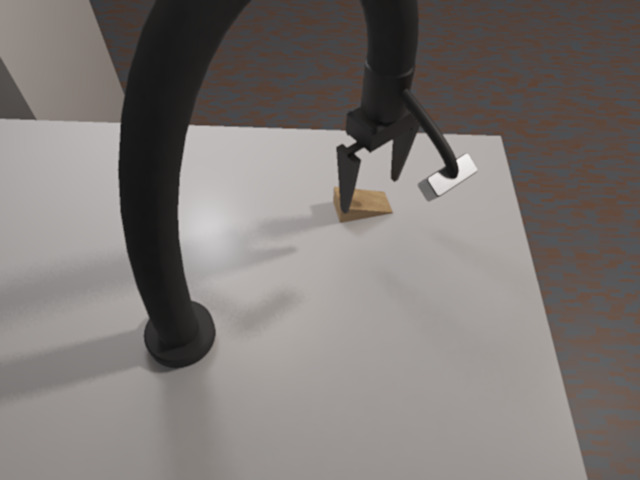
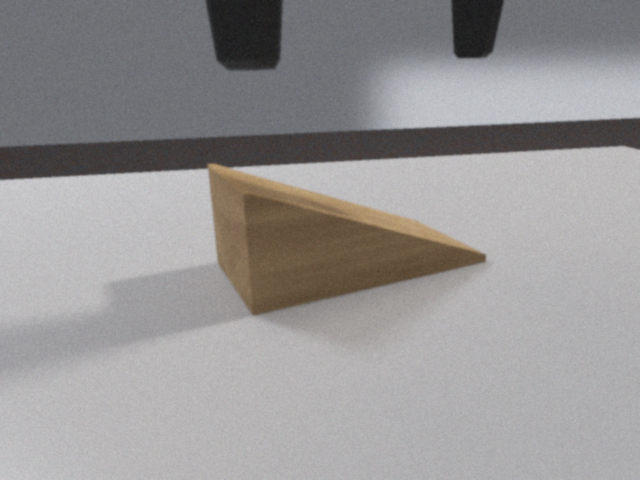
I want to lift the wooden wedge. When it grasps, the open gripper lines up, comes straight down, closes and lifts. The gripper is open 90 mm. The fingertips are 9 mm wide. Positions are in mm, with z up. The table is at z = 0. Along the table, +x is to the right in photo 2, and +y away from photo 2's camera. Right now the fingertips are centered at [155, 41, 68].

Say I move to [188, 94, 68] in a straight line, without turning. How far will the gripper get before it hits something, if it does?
All the way
